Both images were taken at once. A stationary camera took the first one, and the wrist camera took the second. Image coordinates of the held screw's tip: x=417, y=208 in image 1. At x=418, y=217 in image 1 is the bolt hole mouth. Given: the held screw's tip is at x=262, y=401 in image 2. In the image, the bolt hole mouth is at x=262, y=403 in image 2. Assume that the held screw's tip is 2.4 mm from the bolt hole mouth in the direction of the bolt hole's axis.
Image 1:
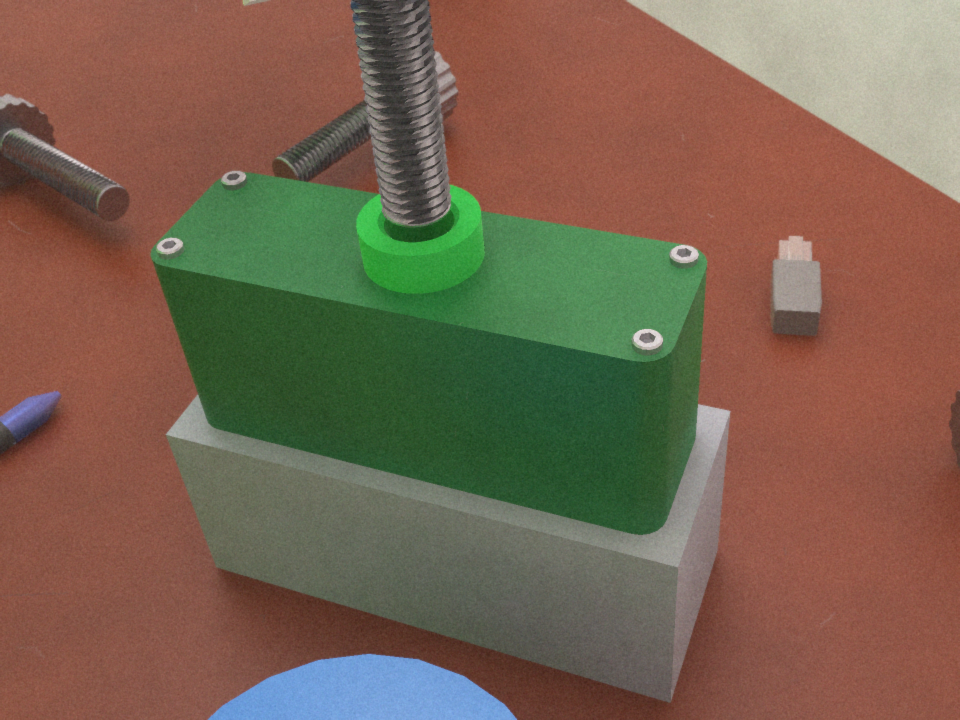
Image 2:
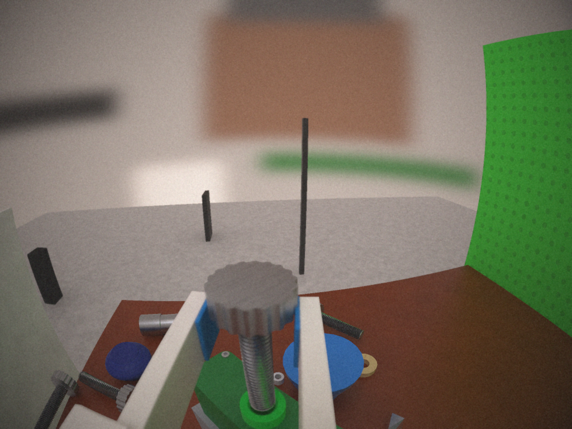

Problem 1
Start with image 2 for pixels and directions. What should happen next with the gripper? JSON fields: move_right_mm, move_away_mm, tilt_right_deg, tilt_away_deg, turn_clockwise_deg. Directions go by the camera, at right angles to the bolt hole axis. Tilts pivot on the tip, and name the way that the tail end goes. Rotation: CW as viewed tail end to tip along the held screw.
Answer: {"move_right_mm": 0.0, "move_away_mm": 0.0, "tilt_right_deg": 0, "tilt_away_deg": 0, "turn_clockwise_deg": 0}
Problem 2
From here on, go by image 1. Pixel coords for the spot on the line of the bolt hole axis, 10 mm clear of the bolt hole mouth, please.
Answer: x=413, y=180
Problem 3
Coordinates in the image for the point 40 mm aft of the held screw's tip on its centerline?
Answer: x=395, y=45
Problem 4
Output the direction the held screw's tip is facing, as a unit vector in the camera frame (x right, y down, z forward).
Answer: [0.07, 0.73, 0.67]
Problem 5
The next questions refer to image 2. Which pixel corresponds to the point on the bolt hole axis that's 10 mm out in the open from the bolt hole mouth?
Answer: x=261, y=395
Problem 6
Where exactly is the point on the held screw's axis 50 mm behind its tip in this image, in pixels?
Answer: x=256, y=349
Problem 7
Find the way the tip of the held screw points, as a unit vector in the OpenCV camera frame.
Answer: [0.00, 0.96, 0.28]
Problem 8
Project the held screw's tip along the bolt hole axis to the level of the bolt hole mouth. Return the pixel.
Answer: x=262, y=403
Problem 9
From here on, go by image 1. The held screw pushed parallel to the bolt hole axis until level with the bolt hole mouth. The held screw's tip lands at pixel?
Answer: x=418, y=217
